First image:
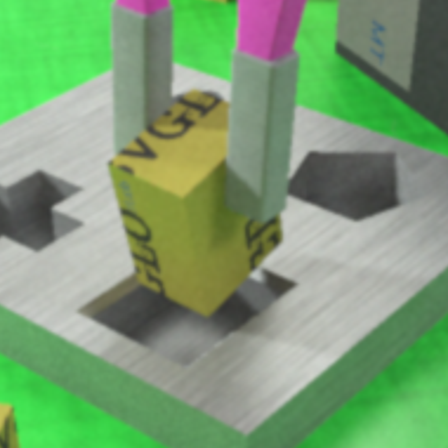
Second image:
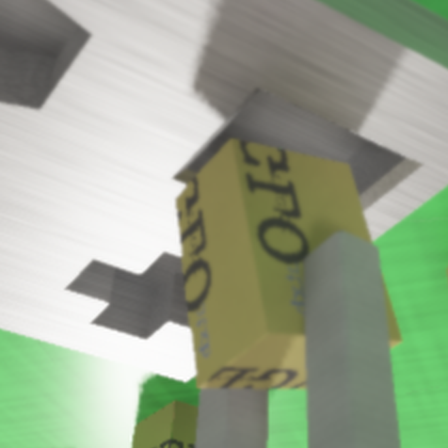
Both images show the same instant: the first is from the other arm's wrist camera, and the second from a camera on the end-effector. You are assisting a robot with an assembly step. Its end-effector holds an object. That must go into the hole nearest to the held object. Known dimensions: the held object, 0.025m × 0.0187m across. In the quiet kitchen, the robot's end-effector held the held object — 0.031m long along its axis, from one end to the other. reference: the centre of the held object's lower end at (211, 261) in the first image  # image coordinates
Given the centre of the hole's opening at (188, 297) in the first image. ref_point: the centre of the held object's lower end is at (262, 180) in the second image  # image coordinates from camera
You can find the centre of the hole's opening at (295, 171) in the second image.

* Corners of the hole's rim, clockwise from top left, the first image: (88, 310), (191, 243), (286, 284), (185, 359)
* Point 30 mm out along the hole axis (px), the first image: (184, 165)
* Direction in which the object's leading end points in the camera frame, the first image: [0.15, 0.59, 0.80]
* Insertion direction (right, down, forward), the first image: [0.02, 0.74, 0.67]
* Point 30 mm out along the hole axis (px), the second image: (297, 330)
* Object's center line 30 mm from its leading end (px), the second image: (299, 354)
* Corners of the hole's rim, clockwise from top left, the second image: (260, 98), (408, 165), (325, 232), (184, 177)
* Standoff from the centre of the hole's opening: 5.0 mm
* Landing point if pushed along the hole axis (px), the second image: (263, 157)
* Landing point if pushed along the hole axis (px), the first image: (211, 282)

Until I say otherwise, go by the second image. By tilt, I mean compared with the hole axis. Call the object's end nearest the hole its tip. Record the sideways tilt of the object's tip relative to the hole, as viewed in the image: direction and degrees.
Left, 12°

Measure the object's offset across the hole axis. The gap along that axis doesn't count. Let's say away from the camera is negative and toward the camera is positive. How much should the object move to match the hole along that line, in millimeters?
-4.1 mm

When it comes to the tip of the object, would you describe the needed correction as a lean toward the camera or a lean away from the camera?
Away

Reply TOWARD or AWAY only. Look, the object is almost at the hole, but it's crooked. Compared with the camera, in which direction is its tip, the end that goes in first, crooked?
TOWARD

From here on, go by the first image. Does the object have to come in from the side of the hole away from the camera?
Yes

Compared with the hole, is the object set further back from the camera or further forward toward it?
Further back
